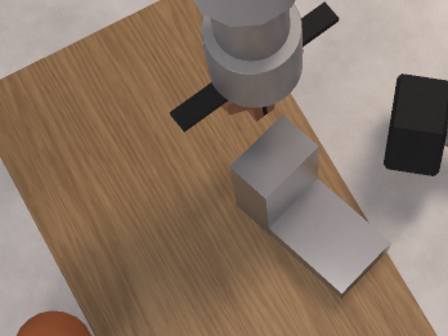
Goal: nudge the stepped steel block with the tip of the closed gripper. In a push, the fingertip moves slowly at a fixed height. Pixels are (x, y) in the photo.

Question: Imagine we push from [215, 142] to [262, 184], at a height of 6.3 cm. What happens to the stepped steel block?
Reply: It slides, and turns counterclockwise by about 10° (seen from above).
